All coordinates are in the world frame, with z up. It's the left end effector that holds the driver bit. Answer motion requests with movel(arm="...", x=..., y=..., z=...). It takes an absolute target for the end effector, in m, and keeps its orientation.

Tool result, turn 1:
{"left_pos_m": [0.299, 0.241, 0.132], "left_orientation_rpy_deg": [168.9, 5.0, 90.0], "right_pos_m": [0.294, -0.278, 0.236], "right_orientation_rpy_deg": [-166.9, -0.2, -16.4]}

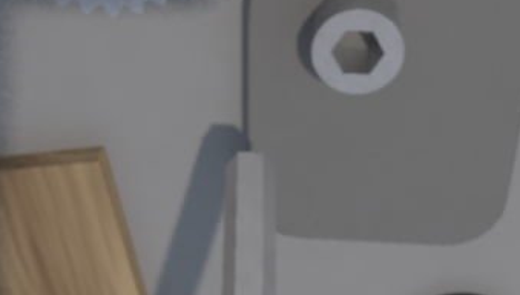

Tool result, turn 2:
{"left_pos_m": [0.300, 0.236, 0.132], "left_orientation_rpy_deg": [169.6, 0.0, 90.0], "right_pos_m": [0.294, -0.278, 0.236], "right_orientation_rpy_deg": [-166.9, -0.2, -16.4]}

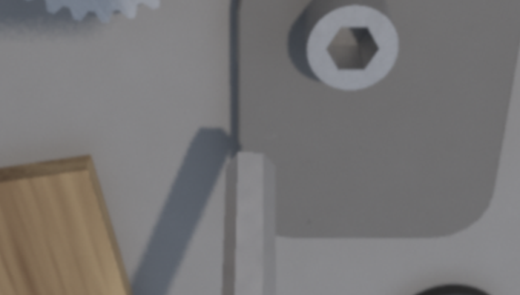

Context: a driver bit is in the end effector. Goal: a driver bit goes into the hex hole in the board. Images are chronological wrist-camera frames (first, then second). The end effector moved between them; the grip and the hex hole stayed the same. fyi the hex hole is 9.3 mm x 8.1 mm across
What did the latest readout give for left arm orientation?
[169.6, 0.0, 90.0]
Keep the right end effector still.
movel(arm="right", x=0.294, y=-0.278, z=0.236)
